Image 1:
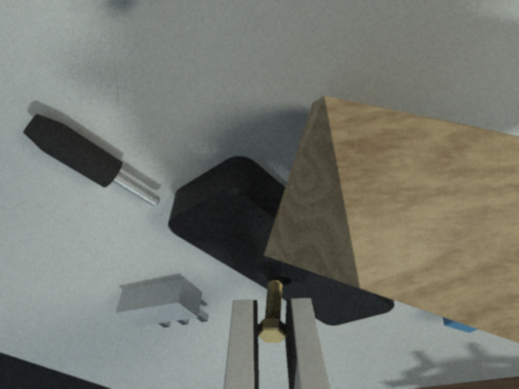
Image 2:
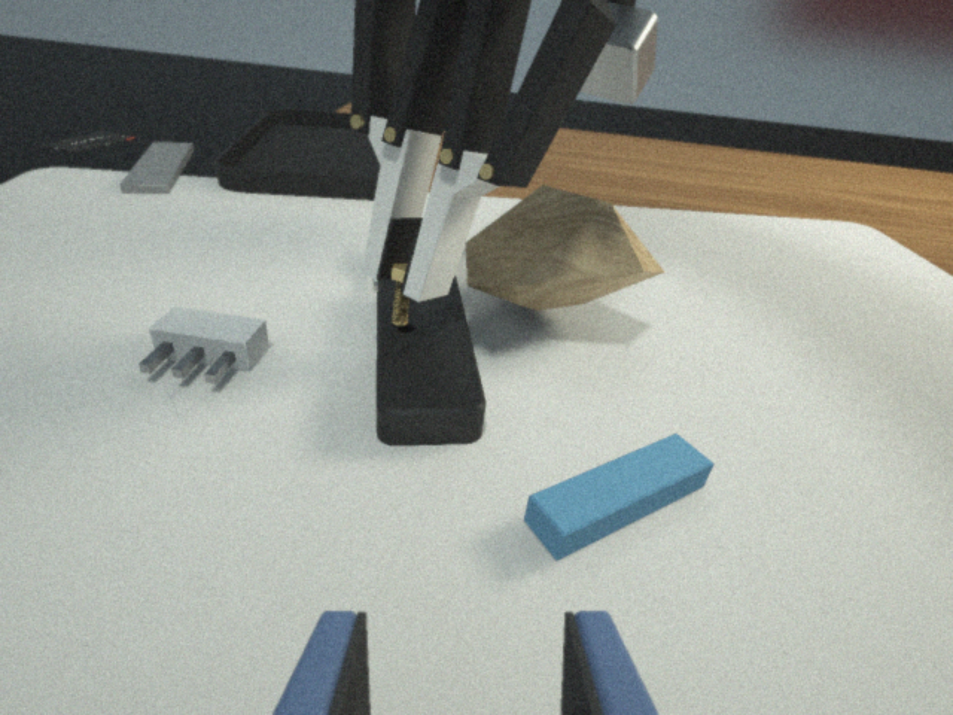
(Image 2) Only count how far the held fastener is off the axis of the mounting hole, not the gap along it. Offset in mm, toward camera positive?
-1 mm

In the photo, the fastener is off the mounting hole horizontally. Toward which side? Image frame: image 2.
The left side

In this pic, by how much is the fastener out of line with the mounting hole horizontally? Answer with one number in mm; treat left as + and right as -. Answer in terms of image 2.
+2 mm

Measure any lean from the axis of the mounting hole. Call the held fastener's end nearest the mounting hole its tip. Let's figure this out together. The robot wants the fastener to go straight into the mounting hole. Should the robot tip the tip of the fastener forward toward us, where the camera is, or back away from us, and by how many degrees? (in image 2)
Back away from us, 8.1 degrees.

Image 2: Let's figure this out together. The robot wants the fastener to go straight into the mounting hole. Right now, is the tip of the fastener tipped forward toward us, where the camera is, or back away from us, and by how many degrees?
Forward toward us, 8.1 degrees.

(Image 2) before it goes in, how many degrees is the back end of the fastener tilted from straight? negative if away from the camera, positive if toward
-8.1°

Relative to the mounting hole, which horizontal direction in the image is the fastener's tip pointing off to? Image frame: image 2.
Left
